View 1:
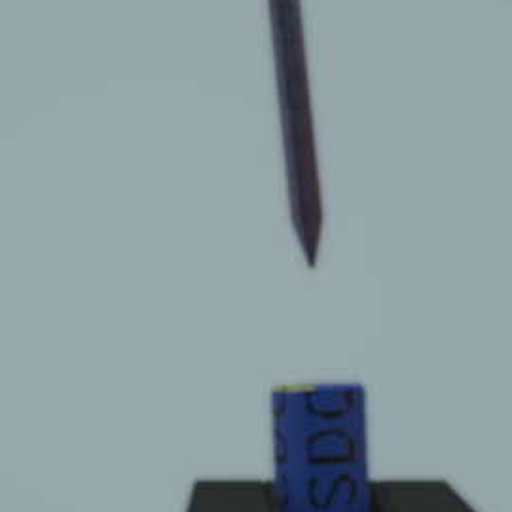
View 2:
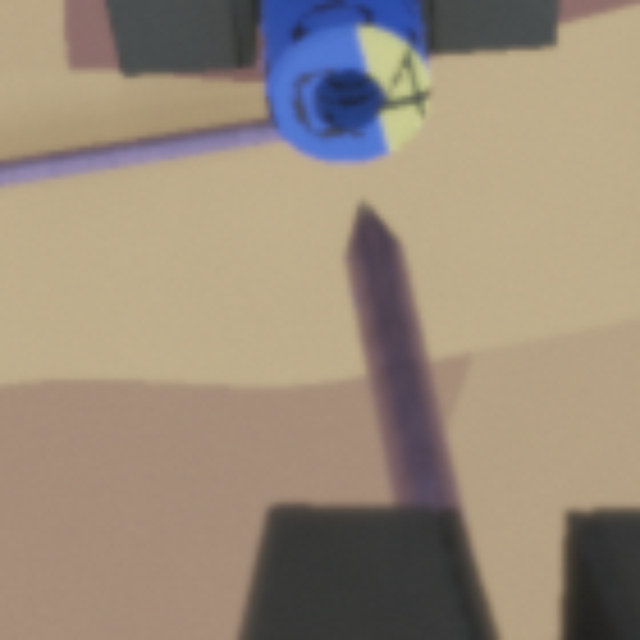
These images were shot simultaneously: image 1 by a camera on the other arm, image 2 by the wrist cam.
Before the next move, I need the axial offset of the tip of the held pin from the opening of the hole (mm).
11 mm
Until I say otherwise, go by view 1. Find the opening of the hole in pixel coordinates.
[317, 384]
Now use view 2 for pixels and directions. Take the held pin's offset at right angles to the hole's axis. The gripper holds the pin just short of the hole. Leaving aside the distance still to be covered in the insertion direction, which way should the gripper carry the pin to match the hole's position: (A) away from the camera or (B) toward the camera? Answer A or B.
A
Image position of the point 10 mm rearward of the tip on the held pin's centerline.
[389, 325]
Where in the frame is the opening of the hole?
[348, 99]
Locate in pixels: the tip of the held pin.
[363, 202]
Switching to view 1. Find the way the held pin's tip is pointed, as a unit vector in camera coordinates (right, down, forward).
[0.10, 0.99, -0.04]
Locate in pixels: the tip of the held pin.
[312, 268]
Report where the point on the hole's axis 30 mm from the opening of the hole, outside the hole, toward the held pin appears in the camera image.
[304, 62]
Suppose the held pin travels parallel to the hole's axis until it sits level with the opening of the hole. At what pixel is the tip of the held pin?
[316, 385]
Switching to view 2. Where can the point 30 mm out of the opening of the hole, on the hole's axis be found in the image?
[385, 470]
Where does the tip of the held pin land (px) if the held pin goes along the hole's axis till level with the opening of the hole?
[351, 84]
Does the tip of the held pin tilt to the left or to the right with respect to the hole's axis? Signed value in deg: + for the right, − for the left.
-3.7
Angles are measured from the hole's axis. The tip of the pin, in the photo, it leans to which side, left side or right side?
left
